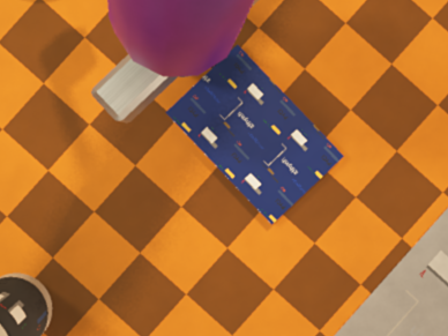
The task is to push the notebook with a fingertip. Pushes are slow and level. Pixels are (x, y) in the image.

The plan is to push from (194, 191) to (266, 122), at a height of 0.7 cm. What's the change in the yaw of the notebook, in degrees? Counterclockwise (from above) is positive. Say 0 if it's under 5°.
0
